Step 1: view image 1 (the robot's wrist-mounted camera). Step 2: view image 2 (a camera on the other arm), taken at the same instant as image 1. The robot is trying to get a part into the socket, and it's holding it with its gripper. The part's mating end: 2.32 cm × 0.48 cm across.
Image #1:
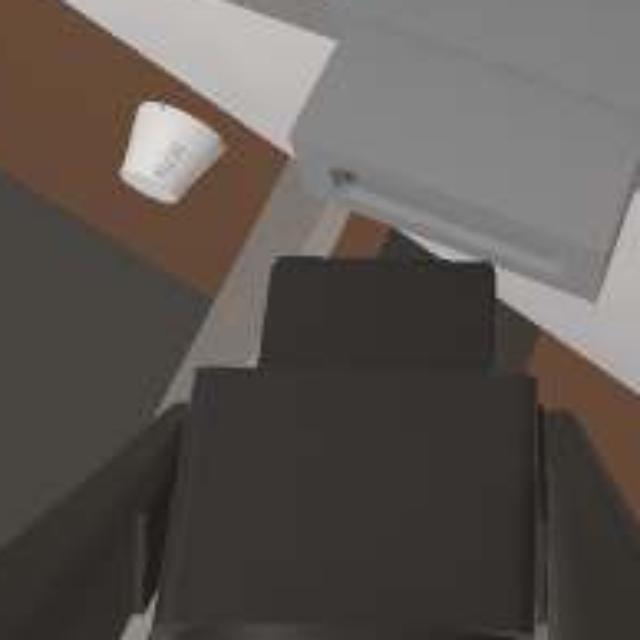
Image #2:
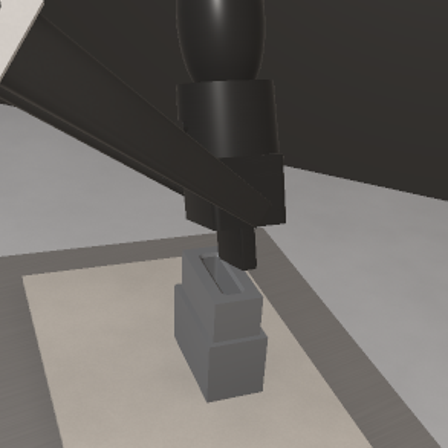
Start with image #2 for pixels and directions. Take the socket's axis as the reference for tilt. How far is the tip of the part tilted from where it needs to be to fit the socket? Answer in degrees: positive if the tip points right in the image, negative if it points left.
+7°
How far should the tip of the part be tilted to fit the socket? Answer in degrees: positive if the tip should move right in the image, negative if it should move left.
-7°
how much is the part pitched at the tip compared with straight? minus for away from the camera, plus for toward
+18°
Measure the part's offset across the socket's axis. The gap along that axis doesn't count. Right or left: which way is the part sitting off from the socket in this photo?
right
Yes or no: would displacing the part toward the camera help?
No
